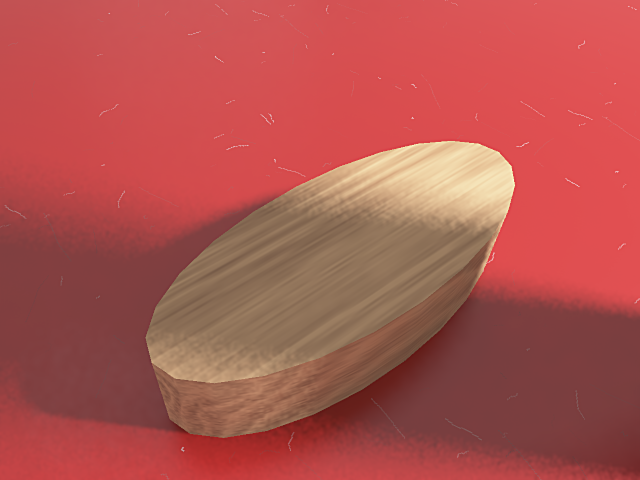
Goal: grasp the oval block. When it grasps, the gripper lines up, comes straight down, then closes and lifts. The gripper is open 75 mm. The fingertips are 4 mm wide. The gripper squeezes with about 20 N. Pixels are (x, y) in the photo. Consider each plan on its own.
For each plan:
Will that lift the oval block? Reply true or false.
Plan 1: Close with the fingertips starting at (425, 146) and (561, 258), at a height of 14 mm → false
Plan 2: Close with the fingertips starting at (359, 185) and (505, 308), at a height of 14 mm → true
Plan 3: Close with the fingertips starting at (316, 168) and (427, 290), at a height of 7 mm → false
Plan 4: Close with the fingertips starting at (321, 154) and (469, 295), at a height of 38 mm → false
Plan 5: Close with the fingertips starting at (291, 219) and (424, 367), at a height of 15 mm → true
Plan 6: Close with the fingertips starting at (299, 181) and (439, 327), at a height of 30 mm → true
